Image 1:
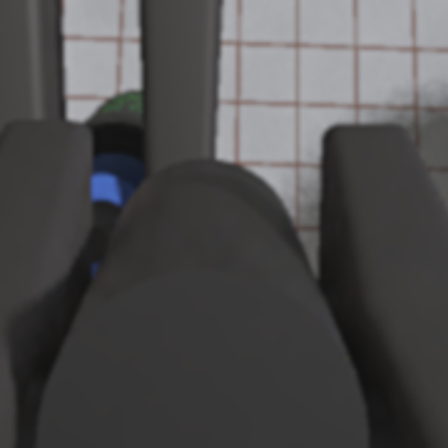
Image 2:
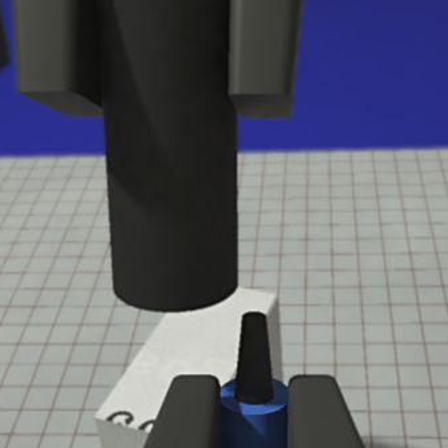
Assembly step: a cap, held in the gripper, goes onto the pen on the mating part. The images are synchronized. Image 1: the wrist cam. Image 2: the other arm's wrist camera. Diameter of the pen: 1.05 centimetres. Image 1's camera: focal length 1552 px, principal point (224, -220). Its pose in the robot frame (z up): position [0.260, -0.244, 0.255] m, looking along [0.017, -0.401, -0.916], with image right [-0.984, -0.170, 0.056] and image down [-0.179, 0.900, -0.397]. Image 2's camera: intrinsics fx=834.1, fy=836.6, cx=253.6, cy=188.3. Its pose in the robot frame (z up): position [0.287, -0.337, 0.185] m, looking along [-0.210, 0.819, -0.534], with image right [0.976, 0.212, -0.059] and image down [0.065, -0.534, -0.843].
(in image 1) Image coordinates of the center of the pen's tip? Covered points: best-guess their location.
(92, 245)
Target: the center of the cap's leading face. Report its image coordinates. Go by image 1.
(205, 253)
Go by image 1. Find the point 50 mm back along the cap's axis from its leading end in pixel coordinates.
(203, 402)
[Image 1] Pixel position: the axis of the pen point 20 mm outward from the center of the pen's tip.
(72, 286)
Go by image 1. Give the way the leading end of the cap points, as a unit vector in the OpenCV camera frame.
[-0.01, 0.15, 0.99]
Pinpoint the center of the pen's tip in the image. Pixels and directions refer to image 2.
(254, 316)
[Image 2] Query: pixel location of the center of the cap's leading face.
(176, 286)
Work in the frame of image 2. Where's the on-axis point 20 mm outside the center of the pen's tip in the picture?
(253, 162)
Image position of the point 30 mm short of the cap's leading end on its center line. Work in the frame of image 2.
(168, 43)
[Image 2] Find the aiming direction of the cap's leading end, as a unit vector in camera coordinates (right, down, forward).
[0.00, 0.95, 0.30]
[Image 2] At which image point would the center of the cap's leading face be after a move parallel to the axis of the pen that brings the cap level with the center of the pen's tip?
(177, 314)
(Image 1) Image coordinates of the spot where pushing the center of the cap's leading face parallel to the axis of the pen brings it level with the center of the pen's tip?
(205, 246)
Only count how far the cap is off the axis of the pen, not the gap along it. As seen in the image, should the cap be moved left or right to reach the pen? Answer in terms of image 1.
Left
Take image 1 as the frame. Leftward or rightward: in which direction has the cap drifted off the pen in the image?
Rightward
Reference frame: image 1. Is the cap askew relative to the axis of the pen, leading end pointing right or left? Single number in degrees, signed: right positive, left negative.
0.0
